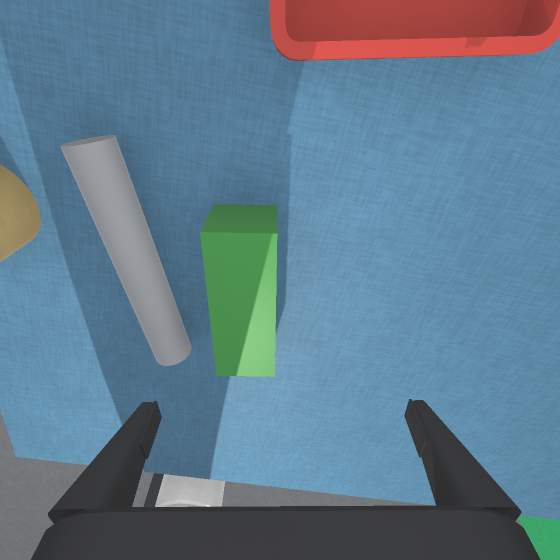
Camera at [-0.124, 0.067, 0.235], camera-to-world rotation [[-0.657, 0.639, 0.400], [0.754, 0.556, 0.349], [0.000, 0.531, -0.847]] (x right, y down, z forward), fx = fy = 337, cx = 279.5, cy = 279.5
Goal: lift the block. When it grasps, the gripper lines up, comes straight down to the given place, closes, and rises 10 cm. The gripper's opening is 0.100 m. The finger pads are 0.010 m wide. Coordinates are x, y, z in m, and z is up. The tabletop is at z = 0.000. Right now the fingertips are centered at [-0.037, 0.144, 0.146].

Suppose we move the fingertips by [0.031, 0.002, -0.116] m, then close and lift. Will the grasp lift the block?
Yes

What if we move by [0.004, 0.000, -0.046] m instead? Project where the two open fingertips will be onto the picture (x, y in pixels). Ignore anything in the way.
[182, 337] and [372, 336]

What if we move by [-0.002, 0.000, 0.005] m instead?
[159, 416] and [415, 415]

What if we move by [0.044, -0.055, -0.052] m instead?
[56, 320] and [244, 319]

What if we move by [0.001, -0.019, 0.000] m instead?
[114, 389] and [372, 387]

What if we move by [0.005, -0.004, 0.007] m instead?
[139, 426] and [395, 424]

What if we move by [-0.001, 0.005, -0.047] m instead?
[195, 335] and [385, 333]

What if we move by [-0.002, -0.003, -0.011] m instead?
[163, 381] and [398, 379]

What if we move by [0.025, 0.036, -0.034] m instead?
[211, 405] and [390, 404]
